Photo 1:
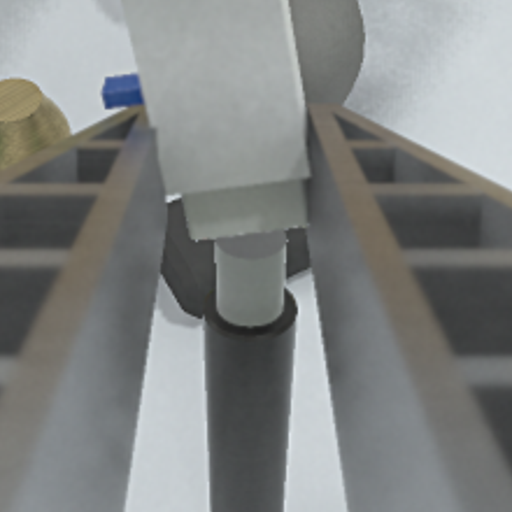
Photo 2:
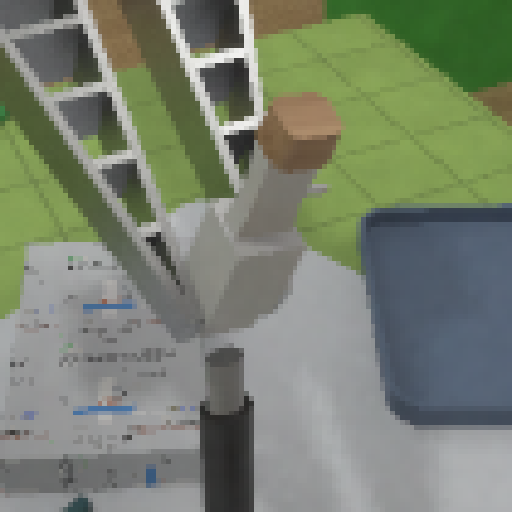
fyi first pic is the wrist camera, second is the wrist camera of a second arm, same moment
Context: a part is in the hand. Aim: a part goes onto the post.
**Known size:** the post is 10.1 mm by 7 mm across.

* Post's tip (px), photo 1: (251, 238)
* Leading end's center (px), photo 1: (251, 207)
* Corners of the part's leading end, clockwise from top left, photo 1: (196, 189), (307, 174), (311, 227), (190, 242)
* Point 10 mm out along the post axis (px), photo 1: (251, 193)
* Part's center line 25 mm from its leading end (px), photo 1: (217, 35)
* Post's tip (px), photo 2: (224, 356)
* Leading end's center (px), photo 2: (217, 312)
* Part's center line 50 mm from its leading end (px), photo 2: (277, 181)
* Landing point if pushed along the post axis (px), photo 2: (218, 347)
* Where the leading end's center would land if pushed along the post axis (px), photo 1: (250, 260)
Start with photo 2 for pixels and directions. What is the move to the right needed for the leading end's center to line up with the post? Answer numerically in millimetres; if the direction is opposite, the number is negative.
1
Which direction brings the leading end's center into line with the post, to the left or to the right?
Right
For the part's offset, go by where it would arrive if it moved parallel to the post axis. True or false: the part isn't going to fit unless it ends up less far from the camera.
True
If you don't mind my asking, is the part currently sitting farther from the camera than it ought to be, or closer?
farther
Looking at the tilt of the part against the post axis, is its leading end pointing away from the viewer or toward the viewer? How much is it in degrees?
Away, 13 degrees
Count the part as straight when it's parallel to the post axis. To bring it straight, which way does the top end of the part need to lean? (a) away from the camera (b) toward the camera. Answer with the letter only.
a
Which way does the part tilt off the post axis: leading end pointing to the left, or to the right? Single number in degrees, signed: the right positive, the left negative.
-16
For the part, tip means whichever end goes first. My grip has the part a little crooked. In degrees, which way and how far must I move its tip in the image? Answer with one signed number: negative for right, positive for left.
-16°
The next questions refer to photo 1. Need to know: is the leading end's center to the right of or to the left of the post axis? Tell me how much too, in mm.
0 mm
